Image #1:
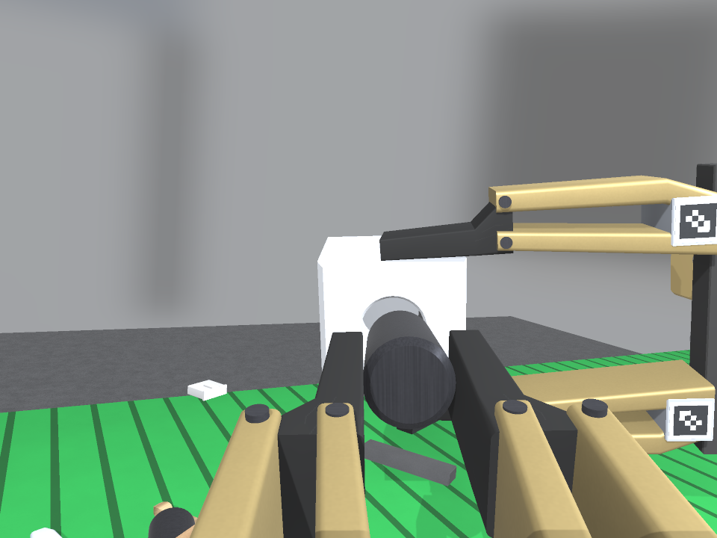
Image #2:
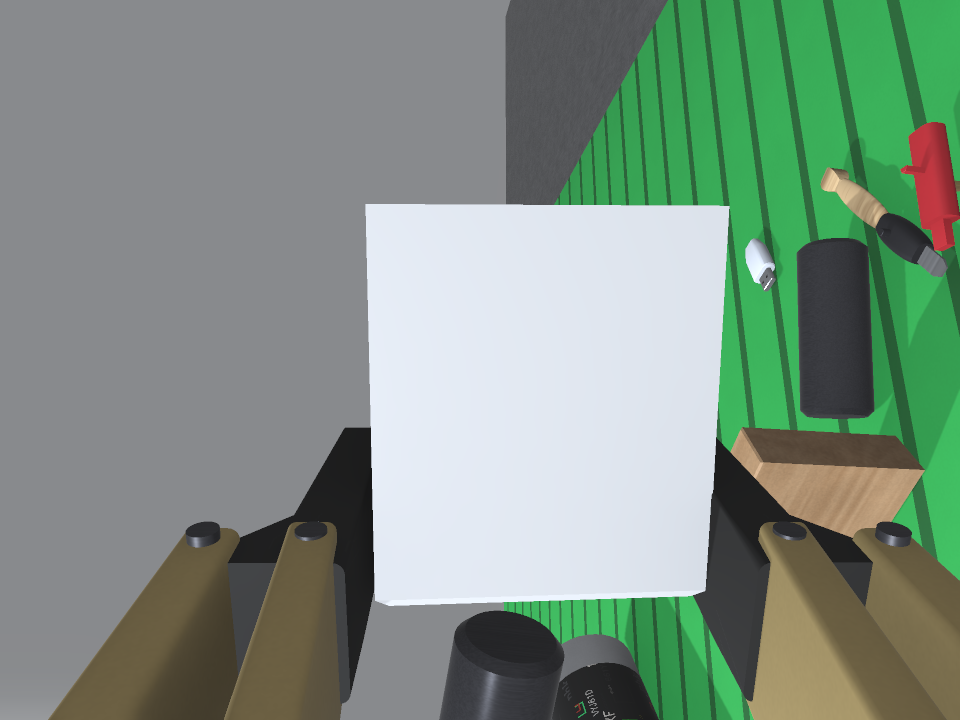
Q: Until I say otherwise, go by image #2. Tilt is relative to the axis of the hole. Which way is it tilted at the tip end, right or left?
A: right
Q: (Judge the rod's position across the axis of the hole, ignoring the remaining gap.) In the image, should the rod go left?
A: No
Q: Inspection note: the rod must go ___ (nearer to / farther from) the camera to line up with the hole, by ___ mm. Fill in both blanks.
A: Farther from, 1.6 mm
